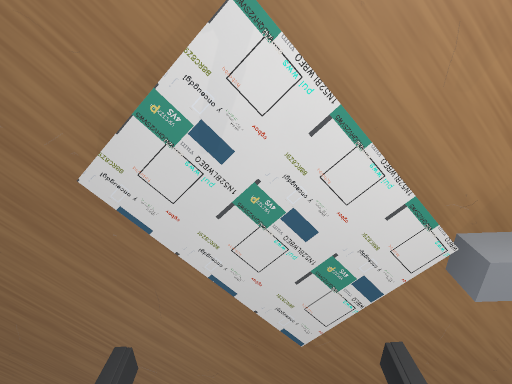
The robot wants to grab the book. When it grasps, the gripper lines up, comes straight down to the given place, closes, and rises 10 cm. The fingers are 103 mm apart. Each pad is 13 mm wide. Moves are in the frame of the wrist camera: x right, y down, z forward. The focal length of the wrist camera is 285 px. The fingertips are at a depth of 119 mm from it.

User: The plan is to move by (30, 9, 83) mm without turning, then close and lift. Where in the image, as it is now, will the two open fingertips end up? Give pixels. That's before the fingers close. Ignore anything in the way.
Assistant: (227, 302) and (371, 299)

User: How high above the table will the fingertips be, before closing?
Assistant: 9 mm

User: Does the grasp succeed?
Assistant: No
